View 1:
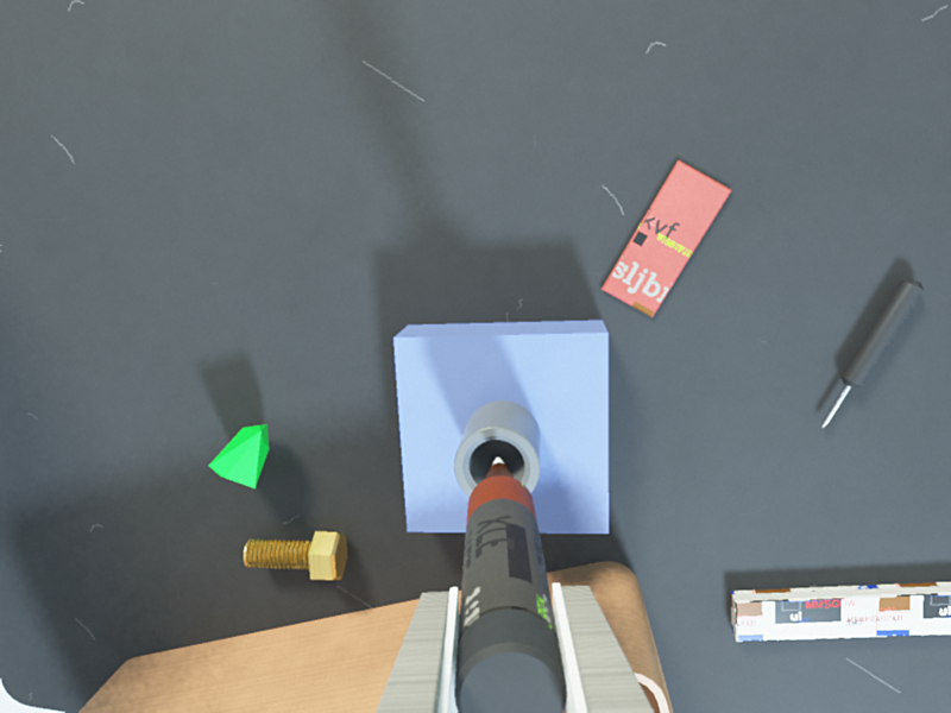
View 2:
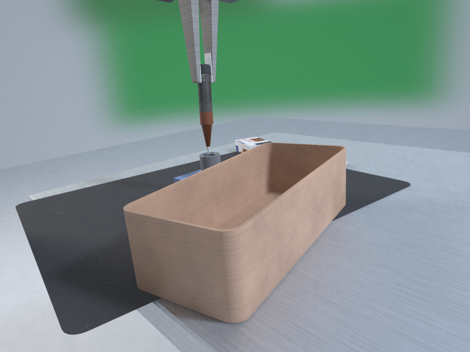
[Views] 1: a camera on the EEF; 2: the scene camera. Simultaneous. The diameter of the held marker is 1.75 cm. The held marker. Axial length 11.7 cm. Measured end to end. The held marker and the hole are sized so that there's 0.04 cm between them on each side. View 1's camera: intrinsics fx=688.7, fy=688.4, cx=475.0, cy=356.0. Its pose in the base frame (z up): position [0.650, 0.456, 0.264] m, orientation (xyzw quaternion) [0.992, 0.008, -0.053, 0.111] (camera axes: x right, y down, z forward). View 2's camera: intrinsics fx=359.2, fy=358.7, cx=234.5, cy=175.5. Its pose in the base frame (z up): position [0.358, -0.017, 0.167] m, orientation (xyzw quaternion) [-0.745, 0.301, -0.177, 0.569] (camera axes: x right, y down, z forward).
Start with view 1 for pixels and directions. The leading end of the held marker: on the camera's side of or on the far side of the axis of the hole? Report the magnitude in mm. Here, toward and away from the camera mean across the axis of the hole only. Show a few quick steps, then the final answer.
View 1: leading end at (498, 460), hole at (496, 468)
View 2: leading end at (208, 153), hole at (209, 154)
Let g be the gap along the axis, d the offset away from view 1's camera, and s the offset to the right in view 1
s ≈ 0.1 mm
In view 1 it looks -2.6 mm out along the axis: 0.38 g + 0.92 d = -2.6
In view 2 it looks 0.8 mm out along the axis: 0.97 g - 0.2 d + 0.1 s = 0.8
Solving: g = 0.2 mm, d = -2.9 mm
=> 2.9 mm to the camera's side

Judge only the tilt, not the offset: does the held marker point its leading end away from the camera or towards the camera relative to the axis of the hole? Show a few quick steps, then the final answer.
Leading end at (498, 460)
50 mm back along its center line: (501, 522)
If it were straight, that would be at (483, 533)
The difference has a component of 13.6 px towards the camera
At about 3.67 px/mm, that's 13.6 / 3.67 = 3.7 mm
Its back end leans asin(3.7 / 50) = 4° that way, so its leading end points away from the camera
=> Away

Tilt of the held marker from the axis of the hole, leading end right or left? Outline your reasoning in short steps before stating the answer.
Leading end at (498, 460)
50 mm back along its center line: (501, 522)
If it were straight, that would be at (483, 533)
The difference has a component of 15.7 px right
At about 4.02 px/mm, that's 15.7 / 4.02 = 3.9 mm
Its back end leans asin(3.9 / 50) = 4° that way, so its leading end points left
=> Left
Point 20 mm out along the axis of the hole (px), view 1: (491, 494)
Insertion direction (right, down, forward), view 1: [0.11, -0.22, 0.97]
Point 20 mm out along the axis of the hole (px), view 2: (208, 139)
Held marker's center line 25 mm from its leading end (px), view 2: (207, 135)
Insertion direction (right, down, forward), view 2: [0.08, 0.95, 0.29]
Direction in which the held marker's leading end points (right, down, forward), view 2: [0.05, 0.98, 0.19]
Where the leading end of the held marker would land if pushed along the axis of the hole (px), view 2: (208, 153)
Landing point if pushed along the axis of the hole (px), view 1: (498, 460)

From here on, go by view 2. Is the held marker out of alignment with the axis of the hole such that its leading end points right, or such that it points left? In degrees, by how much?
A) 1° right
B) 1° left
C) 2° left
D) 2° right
C

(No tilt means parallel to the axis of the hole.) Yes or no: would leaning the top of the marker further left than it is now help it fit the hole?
yes
